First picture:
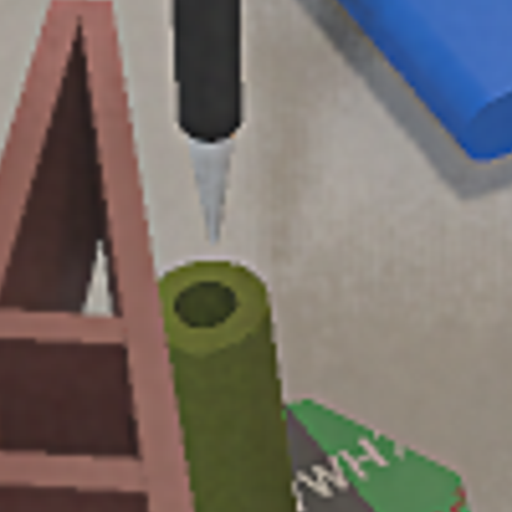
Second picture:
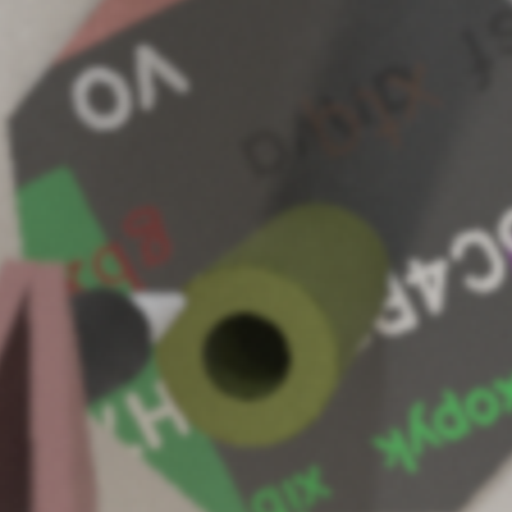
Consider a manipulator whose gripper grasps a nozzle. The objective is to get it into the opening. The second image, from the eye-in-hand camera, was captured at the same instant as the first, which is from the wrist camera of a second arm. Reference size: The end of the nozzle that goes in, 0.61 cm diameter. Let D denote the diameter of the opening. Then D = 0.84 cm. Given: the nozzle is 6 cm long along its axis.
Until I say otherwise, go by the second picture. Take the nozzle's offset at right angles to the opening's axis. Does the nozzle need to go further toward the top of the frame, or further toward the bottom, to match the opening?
Further toward the bottom

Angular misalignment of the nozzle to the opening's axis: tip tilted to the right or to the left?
Right

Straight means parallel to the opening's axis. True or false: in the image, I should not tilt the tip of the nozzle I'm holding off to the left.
False
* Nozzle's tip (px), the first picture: (213, 241)
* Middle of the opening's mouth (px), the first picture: (205, 304)
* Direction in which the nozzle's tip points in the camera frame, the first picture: [-0.05, 0.64, 0.77]
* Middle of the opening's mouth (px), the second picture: (246, 356)
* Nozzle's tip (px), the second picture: (177, 301)
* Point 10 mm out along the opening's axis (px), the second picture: (229, 375)
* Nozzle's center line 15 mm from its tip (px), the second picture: (125, 327)
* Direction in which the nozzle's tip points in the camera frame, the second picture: [0.10, -0.29, 0.95]
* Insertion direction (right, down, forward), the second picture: [0.01, -0.30, 0.95]
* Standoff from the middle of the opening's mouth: 19.5 mm
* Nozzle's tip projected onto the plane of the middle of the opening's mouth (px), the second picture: (215, 272)
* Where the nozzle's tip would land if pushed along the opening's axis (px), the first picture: (230, 344)
